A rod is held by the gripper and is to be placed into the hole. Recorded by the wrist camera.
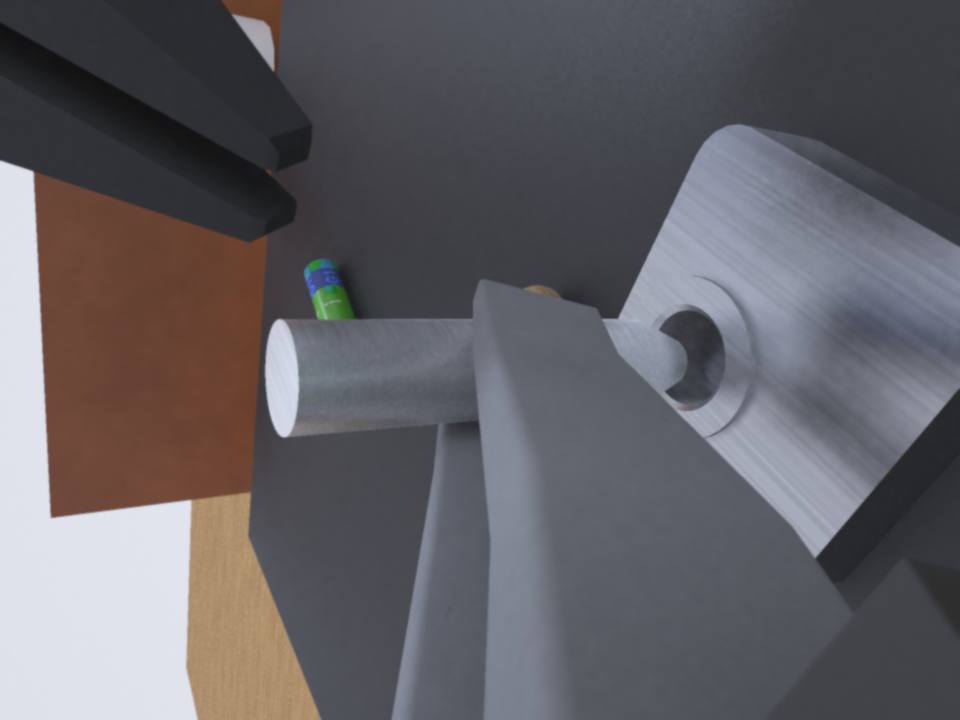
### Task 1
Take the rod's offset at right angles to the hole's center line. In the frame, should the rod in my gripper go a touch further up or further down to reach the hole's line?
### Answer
up
